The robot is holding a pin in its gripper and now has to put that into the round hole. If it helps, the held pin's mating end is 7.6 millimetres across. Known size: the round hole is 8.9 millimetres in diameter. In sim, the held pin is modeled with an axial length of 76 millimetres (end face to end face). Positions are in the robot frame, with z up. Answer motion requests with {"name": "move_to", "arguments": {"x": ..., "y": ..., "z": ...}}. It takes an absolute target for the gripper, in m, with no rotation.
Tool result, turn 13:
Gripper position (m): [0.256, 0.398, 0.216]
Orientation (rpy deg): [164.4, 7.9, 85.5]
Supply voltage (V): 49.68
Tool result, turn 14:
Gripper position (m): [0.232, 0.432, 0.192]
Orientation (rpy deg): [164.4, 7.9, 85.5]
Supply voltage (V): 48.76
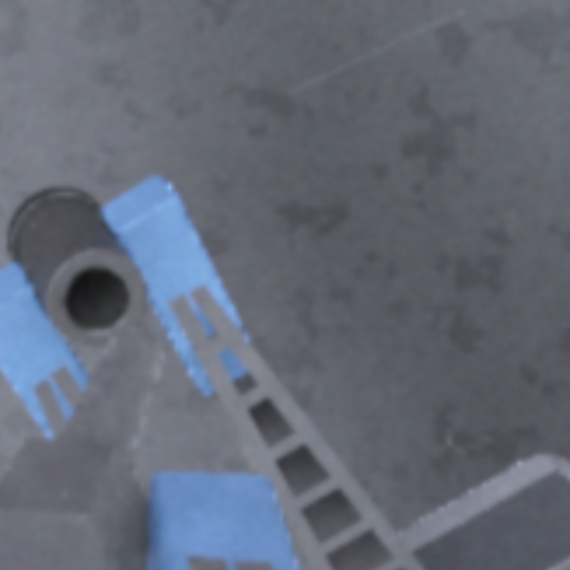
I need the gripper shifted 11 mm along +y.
{"name": "move_to", "arguments": {"x": 0.232, "y": 0.443, "z": 0.192}}
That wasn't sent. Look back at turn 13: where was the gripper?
[0.256, 0.398, 0.216]
